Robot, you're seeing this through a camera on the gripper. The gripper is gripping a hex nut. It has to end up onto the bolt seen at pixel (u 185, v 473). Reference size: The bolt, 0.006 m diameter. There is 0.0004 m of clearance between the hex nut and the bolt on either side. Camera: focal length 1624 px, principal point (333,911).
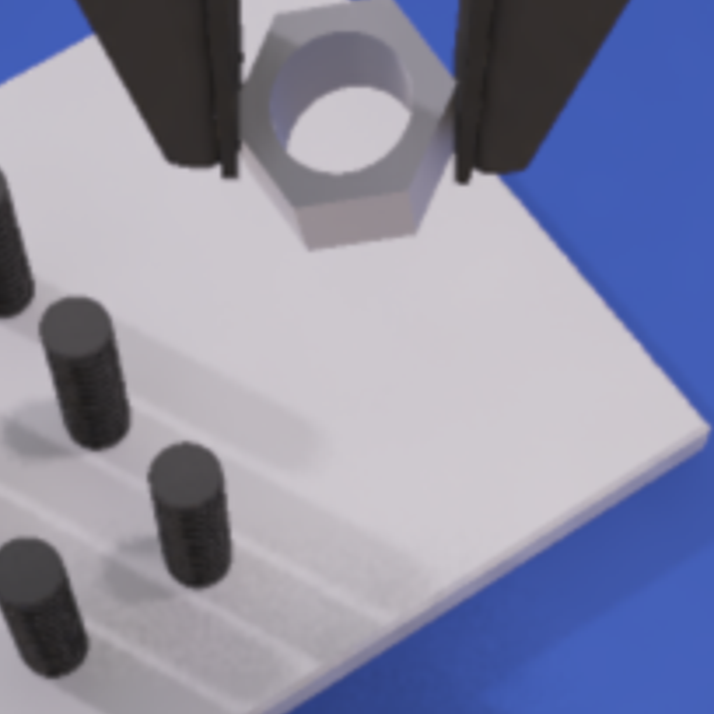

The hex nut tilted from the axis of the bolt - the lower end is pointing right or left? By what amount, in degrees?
Right, 9°
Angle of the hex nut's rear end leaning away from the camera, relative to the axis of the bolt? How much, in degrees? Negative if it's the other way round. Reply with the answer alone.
-13
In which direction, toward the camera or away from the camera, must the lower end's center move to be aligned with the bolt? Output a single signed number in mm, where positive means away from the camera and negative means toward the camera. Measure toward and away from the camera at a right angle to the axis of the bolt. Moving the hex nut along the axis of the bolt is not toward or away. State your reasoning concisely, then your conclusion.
Lower end at (353,153), bolt at (185,473)
Gap along the axis ≈ 41.9 mm
Pushed straight on, it lands at (343,549)
Its miss has a component of 85.3 px toward the camera
Scale that way ≈ 11.77 px/mm
Offset = 85.3 / 11.77 = 7.2 mm
Answer: 7.2
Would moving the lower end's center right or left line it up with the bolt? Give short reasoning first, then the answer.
Lower end at (353,153), bolt at (185,473)
Gap along the axis ≈ 41.9 mm
Pushed straight on, it lands at (343,549)
Its miss has a component of 152.8 px right
Scale that way ≈ 13.1 px/mm
Offset = 152.8 / 13.1 = 11.7 mm
Answer: Left
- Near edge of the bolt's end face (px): (187,507)
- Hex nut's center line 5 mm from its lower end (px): (341,102)
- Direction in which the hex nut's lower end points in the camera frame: [0.13, 0.03, 0.99]
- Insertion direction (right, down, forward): [-0.01, 0.27, 0.96]
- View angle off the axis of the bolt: 31°
